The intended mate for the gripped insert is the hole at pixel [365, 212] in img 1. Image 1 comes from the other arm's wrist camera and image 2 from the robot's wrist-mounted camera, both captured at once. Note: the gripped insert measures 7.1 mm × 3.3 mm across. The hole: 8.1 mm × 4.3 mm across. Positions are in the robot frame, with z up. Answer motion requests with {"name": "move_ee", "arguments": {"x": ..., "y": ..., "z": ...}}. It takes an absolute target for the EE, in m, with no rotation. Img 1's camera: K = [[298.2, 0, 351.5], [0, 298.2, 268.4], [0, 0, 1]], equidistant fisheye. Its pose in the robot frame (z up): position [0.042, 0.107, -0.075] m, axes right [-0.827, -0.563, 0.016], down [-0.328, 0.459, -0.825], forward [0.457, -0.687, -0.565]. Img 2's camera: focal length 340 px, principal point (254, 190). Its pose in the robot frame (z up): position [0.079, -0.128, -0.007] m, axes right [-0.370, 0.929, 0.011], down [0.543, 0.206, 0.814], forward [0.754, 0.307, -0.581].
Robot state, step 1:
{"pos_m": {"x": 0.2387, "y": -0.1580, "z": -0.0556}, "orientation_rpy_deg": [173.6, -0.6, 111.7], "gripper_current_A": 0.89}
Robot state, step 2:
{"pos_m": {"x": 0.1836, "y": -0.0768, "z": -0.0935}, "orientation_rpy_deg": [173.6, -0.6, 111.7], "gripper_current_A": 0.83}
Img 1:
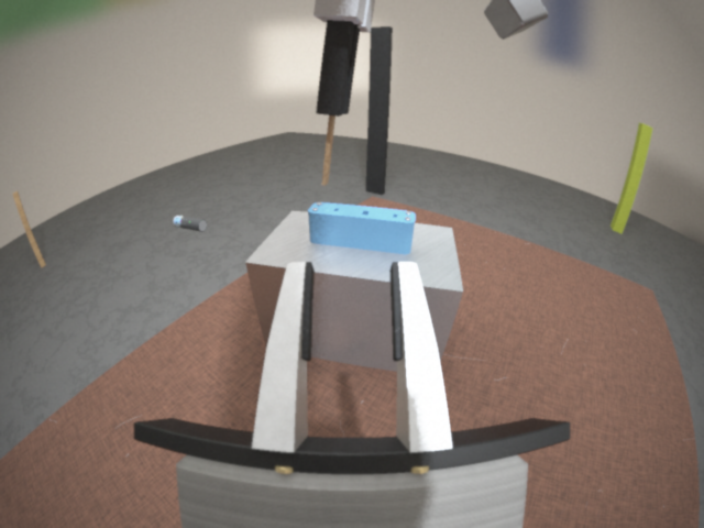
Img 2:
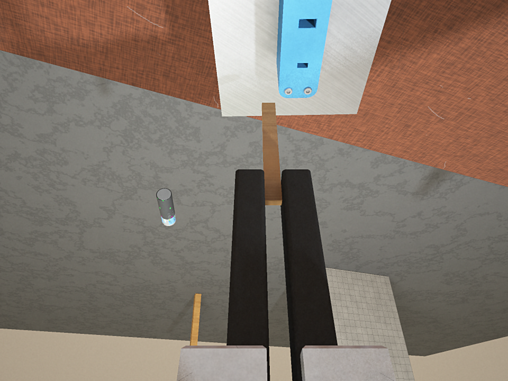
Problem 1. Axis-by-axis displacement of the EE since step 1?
{"x": -0.0551, "y": 0.0812, "z": -0.0379}
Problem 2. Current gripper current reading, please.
0.83 A
